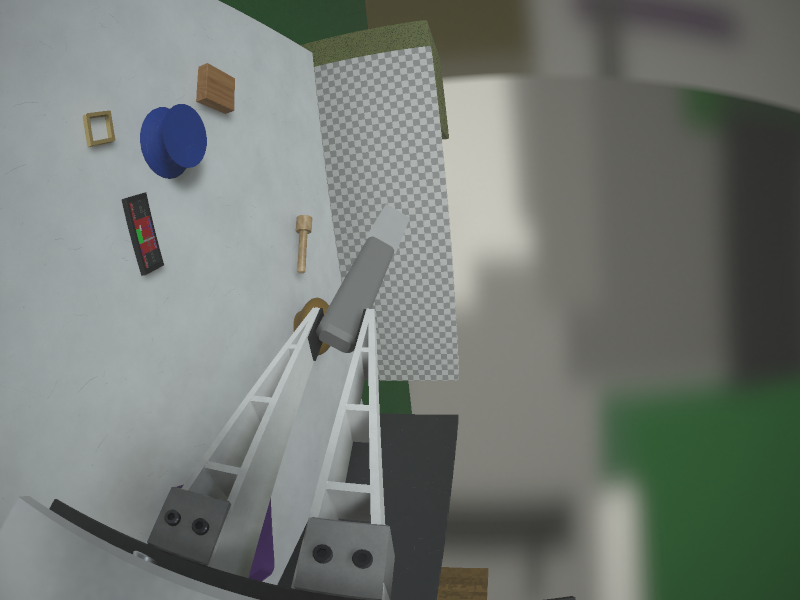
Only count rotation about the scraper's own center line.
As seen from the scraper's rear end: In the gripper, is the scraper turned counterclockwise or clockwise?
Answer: clockwise
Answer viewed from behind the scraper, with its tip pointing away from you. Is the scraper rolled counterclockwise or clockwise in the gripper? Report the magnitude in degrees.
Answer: 31° clockwise
